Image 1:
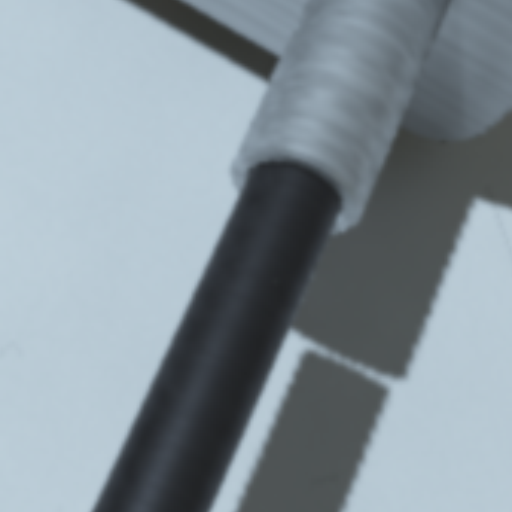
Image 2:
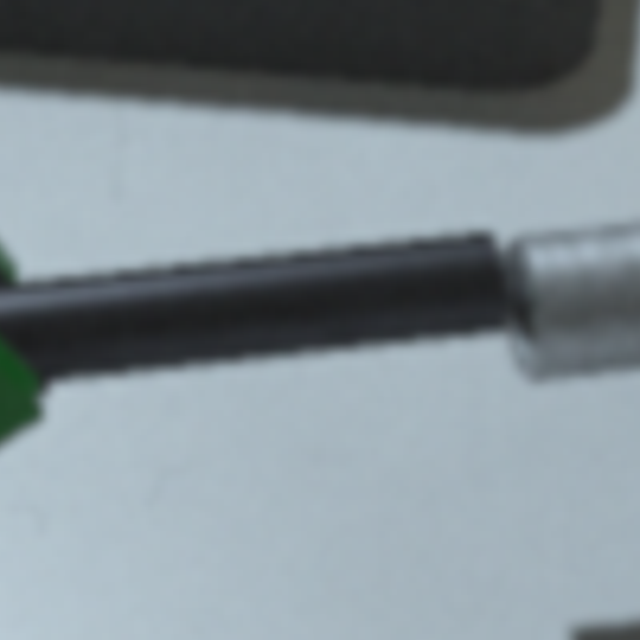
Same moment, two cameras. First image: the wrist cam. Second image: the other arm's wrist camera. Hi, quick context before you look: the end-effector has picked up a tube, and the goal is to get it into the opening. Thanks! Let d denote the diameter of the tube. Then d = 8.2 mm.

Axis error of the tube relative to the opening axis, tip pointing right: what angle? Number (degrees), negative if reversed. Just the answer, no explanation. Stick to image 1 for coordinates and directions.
0.2
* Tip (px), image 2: (494, 282)
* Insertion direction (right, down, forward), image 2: [0.99, -0.11, 0.05]
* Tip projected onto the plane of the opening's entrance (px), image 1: (300, 178)
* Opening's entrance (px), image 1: (293, 195)
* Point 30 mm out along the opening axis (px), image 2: (139, 354)
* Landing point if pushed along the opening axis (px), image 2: (518, 279)

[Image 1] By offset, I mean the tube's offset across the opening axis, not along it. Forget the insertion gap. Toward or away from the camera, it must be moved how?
Away from the camera

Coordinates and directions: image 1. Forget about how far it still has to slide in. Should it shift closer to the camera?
No
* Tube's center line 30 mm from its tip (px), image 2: (112, 324)
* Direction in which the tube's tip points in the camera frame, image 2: [0.99, -0.11, 0.05]
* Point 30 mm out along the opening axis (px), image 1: (158, 498)
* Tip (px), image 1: (292, 196)
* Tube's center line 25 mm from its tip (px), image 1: (178, 451)
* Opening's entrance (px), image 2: (518, 310)

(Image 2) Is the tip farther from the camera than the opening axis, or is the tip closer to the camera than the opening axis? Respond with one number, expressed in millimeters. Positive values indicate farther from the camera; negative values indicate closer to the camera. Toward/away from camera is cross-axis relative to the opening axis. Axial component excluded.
-1

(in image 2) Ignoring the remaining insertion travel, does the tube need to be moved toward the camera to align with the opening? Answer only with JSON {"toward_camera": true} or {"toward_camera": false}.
{"toward_camera": false}
